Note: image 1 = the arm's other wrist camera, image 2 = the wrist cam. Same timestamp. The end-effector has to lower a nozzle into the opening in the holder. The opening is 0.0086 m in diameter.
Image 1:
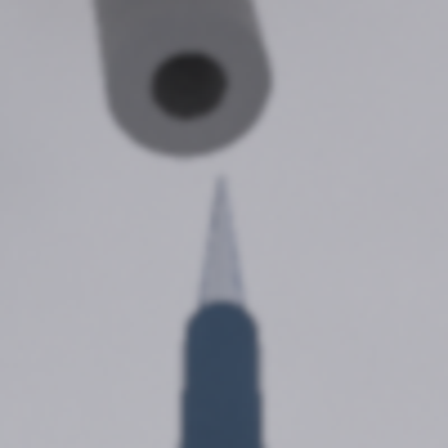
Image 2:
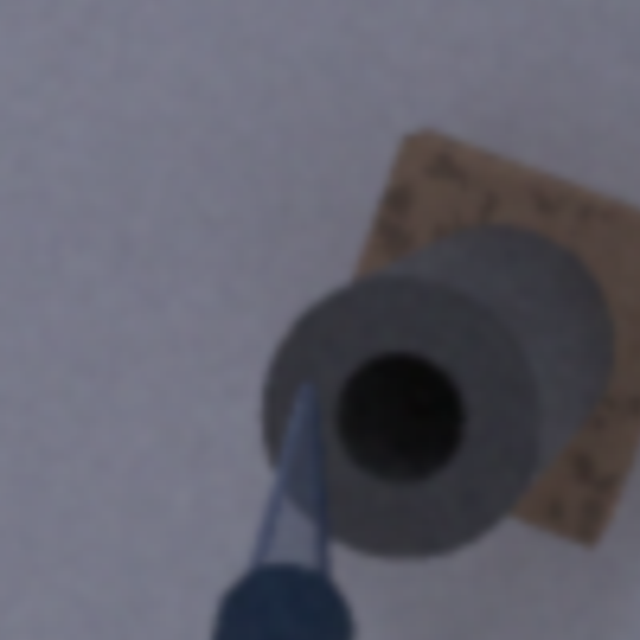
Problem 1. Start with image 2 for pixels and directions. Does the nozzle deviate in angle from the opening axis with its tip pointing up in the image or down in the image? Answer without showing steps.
up

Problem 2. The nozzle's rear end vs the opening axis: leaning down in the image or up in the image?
down

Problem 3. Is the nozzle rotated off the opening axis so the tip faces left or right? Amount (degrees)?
left, 10°

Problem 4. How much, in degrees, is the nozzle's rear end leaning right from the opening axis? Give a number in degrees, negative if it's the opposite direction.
10

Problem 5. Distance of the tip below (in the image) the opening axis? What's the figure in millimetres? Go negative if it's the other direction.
-3.4

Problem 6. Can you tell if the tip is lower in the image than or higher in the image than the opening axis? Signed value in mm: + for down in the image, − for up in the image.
-3.4
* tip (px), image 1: (221, 179)
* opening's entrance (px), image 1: (189, 86)
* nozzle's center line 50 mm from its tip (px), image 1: (221, 405)
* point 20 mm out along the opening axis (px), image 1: (209, 190)
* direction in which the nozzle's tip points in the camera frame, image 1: [0.00, -0.51, 0.86]
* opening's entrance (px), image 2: (400, 418)
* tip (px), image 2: (308, 389)
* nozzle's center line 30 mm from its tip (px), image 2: (289, 573)
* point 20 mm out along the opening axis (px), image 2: (336, 467)
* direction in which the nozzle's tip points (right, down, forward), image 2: [0.00, -0.20, 0.98]
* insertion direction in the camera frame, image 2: [0.18, -0.02, 0.98]
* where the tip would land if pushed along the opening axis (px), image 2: (348, 364)
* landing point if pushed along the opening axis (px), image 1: (208, 118)

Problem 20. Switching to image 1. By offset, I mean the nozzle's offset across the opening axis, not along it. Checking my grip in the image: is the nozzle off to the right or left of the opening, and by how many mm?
Right, 1.4 mm

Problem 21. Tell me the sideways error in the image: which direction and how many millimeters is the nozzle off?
Right, 1.4 mm
